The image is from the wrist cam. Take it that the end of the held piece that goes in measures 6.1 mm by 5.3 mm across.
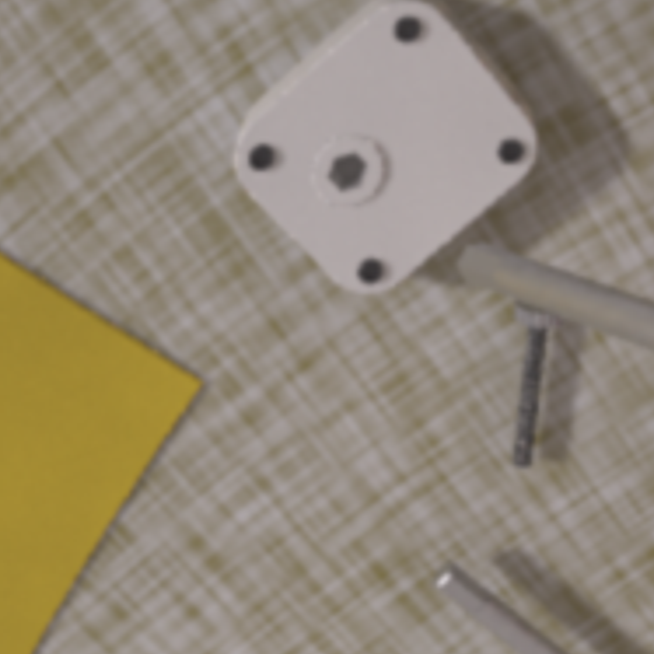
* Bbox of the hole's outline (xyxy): [328, 152, 368, 191]
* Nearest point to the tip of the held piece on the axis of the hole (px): [344, 223]
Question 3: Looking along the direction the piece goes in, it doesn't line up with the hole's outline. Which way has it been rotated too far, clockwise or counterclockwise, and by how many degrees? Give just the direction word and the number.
clockwise 15
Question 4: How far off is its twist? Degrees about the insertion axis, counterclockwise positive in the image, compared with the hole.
-15
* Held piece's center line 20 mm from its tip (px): [553, 289]
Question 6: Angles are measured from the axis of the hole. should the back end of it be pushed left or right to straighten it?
left
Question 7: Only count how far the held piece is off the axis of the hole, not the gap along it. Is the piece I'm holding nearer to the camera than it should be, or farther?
It's farther than it should be.
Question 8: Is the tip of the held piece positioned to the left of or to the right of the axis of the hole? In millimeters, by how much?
18.5 mm right
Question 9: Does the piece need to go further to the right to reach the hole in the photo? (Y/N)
N
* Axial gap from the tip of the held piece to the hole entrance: 25.0 mm
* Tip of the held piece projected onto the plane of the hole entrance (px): [464, 208]
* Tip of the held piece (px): [472, 261]
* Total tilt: 31 degrees
